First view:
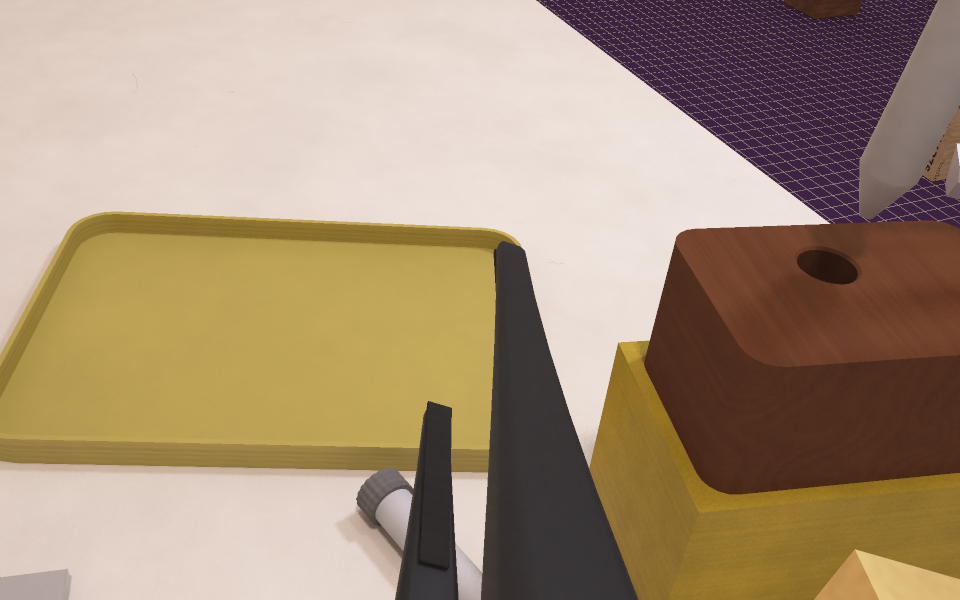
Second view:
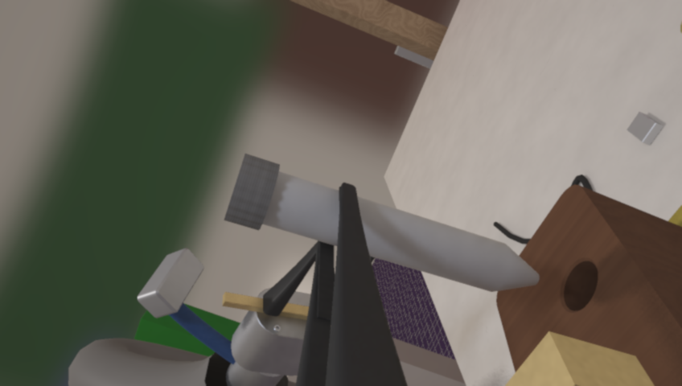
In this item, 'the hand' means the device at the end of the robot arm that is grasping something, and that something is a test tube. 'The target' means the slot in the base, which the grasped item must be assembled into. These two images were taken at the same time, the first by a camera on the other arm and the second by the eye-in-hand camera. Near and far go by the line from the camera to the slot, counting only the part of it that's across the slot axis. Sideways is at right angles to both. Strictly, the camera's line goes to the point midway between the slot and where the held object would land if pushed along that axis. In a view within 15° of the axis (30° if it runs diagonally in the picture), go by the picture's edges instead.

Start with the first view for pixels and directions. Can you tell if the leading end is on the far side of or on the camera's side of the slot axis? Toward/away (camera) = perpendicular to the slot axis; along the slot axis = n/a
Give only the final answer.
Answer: Far side
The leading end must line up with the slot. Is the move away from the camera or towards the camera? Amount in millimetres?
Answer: Towards, 2.8 mm
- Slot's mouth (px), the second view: [578, 284]
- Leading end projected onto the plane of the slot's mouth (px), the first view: [845, 265]
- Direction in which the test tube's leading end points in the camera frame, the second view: [0.93, 0.30, 0.20]
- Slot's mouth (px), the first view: [828, 264]
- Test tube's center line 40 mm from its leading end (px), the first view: [934, 82]
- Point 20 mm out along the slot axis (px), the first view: [850, 205]
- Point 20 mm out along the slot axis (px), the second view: [524, 264]
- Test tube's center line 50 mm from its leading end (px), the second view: [392, 234]
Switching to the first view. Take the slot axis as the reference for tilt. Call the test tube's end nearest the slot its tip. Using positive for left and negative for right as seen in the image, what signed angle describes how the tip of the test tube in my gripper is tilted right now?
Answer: 5°
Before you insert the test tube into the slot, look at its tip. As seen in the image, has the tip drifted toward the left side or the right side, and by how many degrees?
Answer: The left side, 5 degrees
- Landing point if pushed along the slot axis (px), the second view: [582, 296]
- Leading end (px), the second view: [535, 279]
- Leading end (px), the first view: [865, 215]
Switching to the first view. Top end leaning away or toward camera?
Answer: away
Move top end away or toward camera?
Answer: toward
